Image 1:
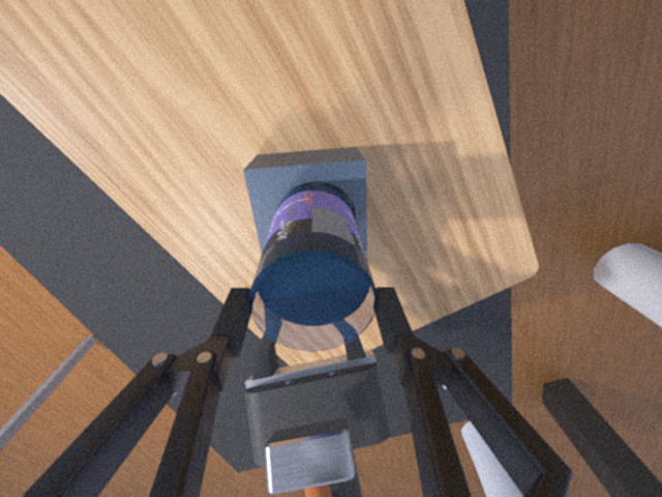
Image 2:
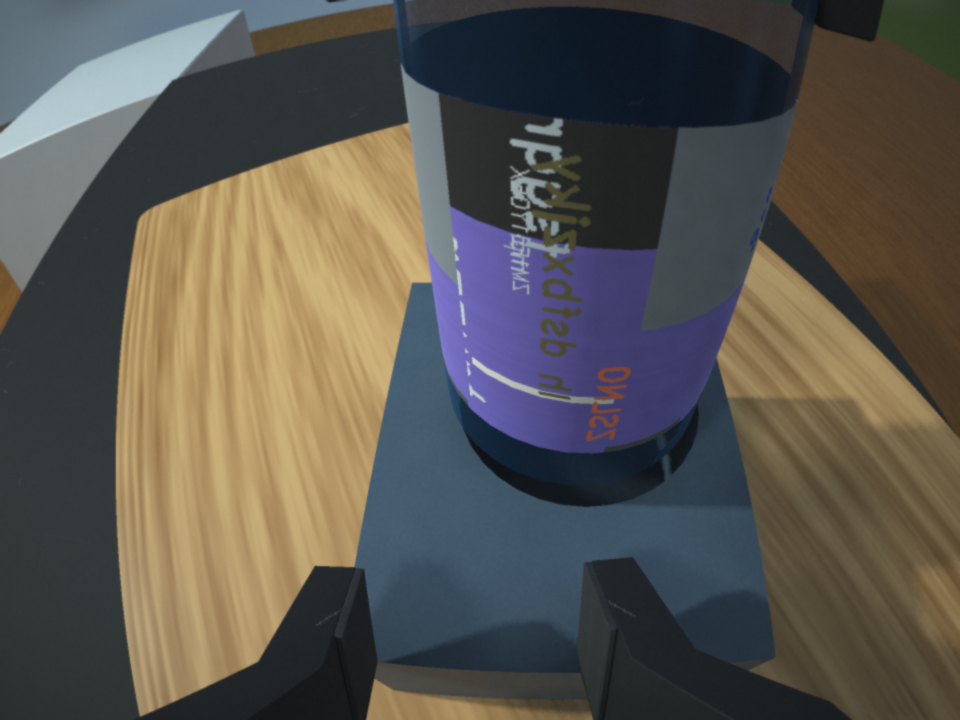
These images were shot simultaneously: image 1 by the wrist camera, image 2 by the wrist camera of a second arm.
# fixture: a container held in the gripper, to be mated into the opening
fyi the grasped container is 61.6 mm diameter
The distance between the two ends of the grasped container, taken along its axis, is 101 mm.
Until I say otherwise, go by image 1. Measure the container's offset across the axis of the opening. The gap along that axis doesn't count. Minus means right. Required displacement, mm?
-2.6 mm
